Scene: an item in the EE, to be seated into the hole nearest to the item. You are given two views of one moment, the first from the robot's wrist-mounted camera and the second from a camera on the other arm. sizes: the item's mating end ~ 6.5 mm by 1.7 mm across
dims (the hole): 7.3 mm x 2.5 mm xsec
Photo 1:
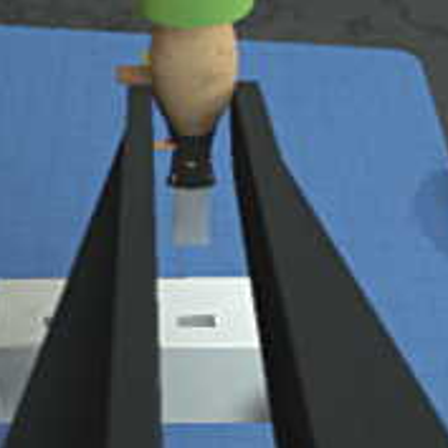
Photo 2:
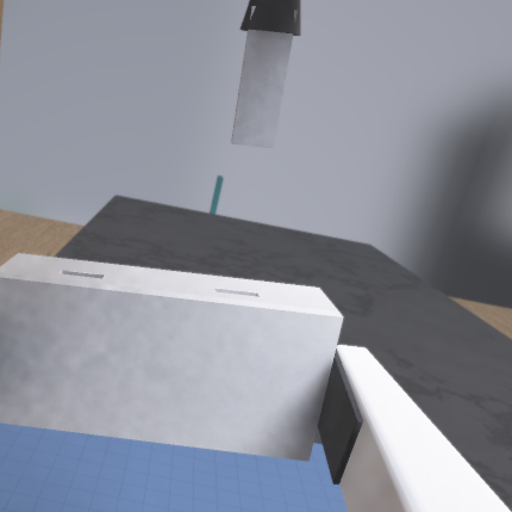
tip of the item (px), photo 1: [190, 241]
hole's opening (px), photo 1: [195, 320]
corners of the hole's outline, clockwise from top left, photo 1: [176, 314], [213, 314], [214, 326], [177, 326]
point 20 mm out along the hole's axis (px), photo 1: [197, 255]
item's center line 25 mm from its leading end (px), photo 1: [191, 146]
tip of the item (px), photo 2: [252, 146]
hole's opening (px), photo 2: [236, 292]
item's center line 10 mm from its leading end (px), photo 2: [263, 76]
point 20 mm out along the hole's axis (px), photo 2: [256, 170]
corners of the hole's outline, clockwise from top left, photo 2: [214, 287], [256, 292], [258, 296], [215, 291]
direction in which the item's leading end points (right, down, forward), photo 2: [-0.10, 0.93, 0.35]
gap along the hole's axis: 23.5 mm
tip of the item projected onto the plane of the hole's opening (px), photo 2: [229, 290]
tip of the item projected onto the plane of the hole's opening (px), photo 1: [189, 317]

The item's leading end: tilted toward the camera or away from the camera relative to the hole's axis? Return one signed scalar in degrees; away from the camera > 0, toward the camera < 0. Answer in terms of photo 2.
0

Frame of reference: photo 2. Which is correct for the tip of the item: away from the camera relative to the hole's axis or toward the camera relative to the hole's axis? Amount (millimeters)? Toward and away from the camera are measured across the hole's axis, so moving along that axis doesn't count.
0.4 mm away

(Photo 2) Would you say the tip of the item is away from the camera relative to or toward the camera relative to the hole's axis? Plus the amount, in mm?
0.4 mm away

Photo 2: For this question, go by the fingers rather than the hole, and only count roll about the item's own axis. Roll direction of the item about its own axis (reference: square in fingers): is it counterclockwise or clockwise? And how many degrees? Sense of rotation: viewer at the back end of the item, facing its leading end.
0°

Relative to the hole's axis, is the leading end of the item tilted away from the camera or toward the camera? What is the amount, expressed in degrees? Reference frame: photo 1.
0°
